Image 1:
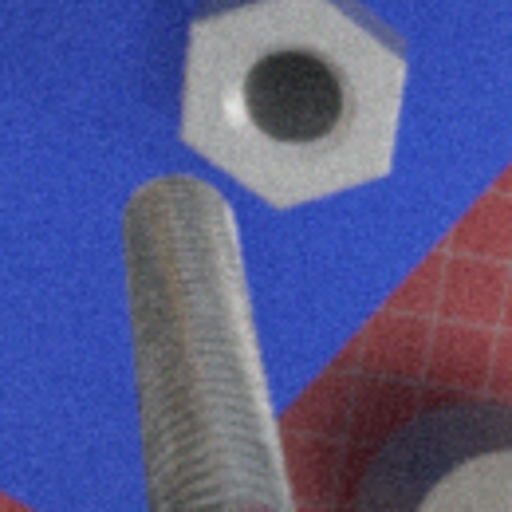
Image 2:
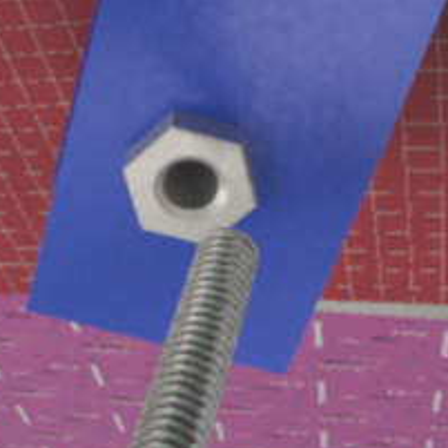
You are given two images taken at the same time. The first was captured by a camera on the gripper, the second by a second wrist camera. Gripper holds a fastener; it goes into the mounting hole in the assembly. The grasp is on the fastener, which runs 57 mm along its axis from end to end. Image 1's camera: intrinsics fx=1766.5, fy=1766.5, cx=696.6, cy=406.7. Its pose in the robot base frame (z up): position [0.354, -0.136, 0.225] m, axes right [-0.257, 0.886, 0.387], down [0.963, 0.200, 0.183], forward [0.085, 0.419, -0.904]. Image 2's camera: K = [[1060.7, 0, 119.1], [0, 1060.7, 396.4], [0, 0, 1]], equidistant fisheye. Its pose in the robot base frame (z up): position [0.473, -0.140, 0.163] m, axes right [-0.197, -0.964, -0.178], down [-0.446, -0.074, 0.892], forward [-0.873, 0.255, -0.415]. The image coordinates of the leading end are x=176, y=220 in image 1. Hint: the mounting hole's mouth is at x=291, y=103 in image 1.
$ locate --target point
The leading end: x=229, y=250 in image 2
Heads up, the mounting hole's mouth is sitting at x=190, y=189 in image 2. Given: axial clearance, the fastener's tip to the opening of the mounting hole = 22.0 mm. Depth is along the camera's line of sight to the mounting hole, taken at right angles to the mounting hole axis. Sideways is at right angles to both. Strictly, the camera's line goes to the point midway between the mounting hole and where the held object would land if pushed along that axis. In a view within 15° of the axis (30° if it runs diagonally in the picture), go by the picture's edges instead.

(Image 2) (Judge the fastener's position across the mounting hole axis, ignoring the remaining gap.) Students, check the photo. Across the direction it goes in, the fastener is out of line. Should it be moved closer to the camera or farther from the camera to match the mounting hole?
Farther
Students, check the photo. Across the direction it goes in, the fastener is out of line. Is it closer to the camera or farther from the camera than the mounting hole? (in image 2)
Closer
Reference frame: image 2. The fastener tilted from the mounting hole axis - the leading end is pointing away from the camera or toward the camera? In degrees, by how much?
Toward, 5°
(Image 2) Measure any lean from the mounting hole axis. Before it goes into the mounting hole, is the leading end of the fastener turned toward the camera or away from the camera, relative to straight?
toward
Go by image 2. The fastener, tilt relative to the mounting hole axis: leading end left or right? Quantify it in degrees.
Right, 10°
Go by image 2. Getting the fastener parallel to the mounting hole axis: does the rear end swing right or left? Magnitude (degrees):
Right, 10°
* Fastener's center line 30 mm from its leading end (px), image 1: x=206, y=423
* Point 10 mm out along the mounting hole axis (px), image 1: x=280, y=149
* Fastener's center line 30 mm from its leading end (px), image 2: x=178, y=417
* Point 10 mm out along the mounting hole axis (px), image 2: x=188, y=224
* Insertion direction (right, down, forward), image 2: [0.09, -0.64, 0.76]
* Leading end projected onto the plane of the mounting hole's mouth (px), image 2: x=229, y=169
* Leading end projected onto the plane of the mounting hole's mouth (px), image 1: x=213, y=111
